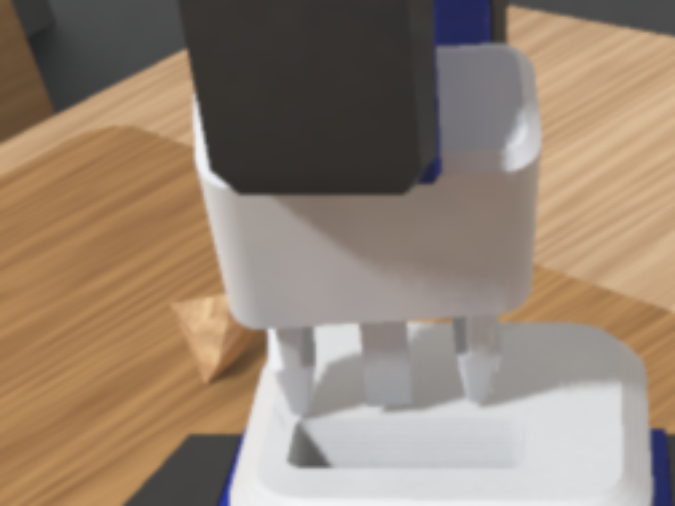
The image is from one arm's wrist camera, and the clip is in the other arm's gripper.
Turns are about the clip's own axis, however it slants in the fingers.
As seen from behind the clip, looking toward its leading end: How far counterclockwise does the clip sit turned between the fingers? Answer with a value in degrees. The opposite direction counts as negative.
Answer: 20
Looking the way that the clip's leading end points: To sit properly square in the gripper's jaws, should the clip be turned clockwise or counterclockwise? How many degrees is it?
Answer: Clockwise, 20°
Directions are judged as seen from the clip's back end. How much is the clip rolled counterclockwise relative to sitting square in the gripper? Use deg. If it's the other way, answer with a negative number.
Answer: 20
